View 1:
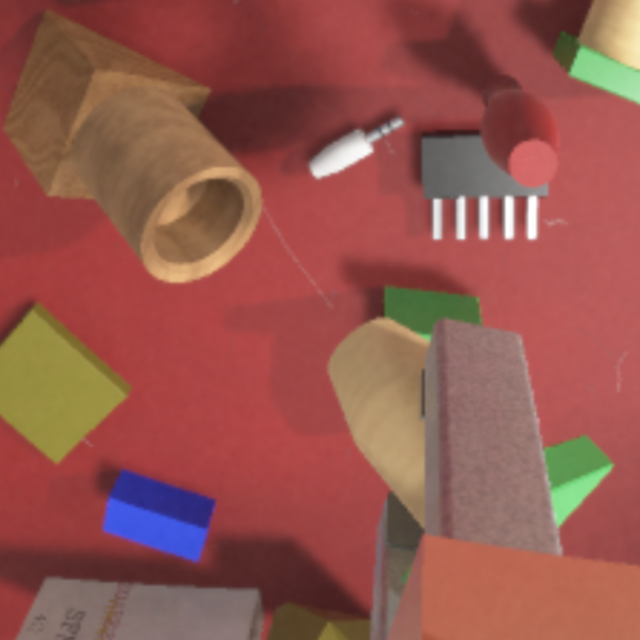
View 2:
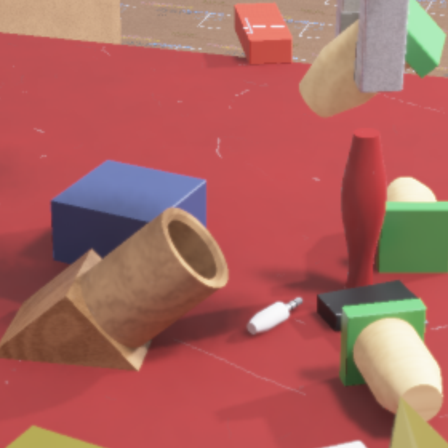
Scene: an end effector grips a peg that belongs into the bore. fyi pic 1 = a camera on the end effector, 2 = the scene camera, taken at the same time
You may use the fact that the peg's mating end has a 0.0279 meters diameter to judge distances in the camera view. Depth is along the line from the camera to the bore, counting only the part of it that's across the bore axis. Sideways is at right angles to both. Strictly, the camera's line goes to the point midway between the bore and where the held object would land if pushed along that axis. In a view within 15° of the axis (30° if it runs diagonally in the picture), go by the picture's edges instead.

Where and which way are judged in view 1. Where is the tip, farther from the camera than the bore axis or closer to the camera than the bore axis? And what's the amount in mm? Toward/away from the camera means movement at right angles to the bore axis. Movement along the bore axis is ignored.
Closer, 22.8 mm

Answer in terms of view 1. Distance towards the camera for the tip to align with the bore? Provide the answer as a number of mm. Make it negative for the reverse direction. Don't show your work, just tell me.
-22.8

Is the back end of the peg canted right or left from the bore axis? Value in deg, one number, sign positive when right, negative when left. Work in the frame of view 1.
-2
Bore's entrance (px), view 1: (203, 226)
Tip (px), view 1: (362, 349)
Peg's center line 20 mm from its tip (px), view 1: (418, 414)
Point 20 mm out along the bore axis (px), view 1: (239, 268)
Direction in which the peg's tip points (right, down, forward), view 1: [-0.59, -0.66, 0.46]
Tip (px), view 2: (313, 99)
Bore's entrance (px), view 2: (195, 247)
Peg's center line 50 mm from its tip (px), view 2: (407, 25)
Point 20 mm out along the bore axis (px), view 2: (230, 220)
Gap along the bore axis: 75.5 mm
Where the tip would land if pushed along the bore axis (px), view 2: (181, 203)
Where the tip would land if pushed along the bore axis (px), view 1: (190, 163)

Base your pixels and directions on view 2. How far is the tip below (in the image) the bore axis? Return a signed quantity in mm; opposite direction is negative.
-18.5

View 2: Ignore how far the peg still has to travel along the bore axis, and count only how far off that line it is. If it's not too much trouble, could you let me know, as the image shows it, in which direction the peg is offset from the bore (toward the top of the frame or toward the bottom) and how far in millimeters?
Toward the top of the frame, 18.5 mm

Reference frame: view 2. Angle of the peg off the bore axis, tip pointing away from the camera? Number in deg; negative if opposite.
2

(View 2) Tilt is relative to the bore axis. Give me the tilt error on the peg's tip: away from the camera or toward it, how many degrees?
Away from the camera, 2°
